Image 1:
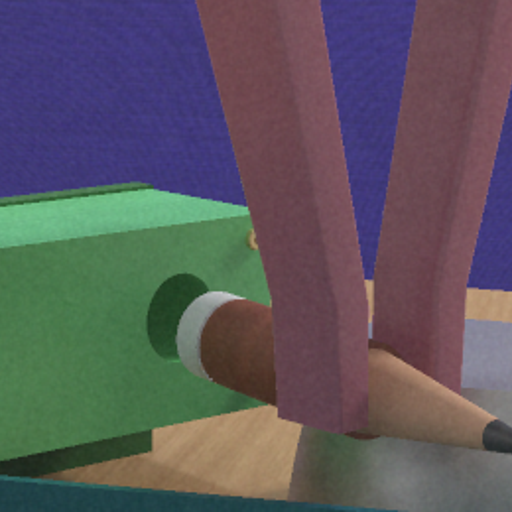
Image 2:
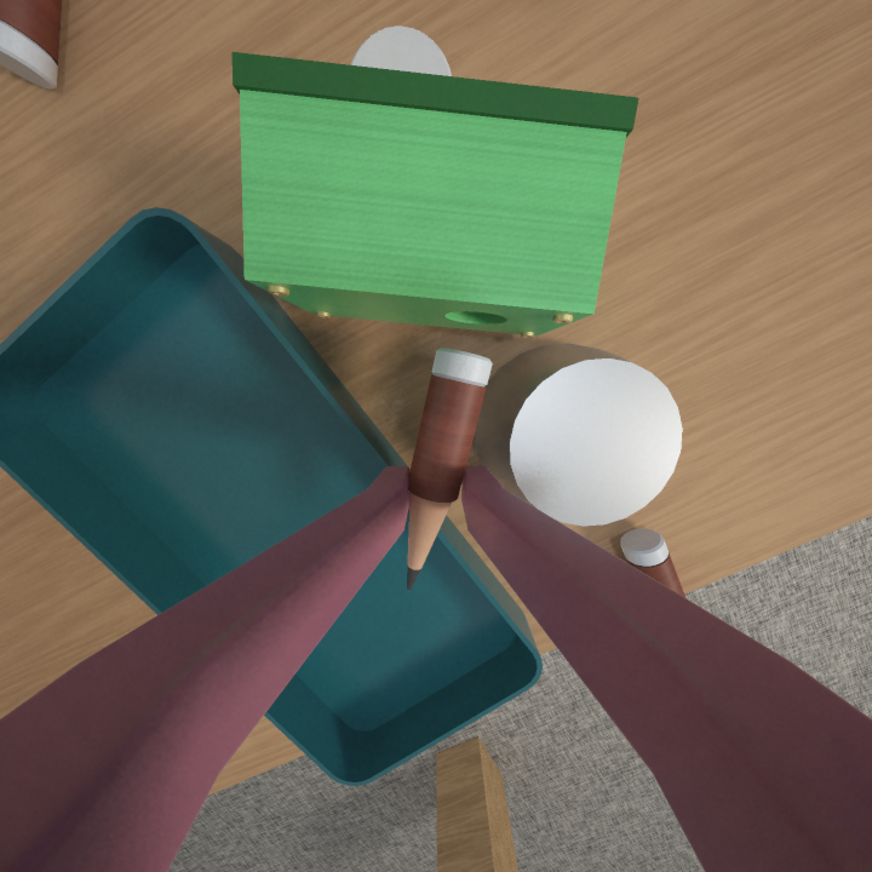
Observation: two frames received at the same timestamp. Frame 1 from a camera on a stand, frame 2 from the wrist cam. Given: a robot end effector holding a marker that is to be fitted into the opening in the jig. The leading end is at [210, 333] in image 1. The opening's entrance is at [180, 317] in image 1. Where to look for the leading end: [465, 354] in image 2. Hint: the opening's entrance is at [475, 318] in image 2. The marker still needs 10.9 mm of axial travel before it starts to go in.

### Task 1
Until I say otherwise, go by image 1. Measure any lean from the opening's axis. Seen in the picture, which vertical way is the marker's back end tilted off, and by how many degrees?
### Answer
Down, 3°
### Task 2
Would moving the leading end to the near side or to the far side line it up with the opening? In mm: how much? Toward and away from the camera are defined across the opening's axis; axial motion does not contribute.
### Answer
Far side, 1.6 mm
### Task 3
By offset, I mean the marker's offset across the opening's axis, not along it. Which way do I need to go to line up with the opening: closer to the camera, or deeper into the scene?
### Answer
Deeper into the scene.
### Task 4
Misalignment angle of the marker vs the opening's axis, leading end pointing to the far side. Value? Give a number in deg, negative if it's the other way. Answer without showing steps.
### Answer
7
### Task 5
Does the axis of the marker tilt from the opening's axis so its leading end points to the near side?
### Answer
No
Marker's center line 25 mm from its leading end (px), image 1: [289, 362]
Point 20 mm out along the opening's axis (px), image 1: [250, 336]
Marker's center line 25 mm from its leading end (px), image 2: [447, 429]
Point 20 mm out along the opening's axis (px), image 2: [468, 383]
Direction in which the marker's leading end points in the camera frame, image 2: [0.22, -0.96, -0.19]
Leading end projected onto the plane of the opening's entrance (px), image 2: [468, 318]
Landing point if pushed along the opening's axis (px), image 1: [173, 323]
